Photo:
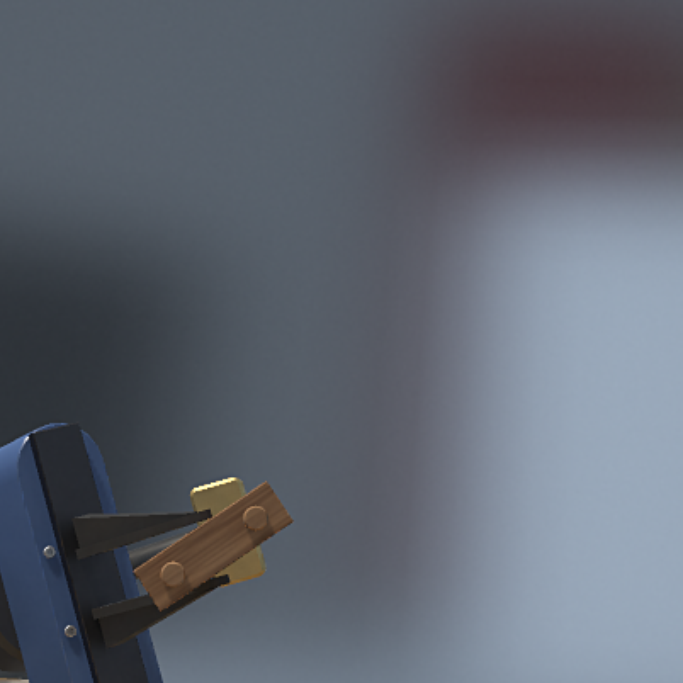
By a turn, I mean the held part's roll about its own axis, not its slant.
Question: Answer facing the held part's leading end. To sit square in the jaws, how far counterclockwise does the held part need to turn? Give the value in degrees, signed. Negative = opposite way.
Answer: -18
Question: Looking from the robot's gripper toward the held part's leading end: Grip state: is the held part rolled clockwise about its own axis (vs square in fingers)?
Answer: yes
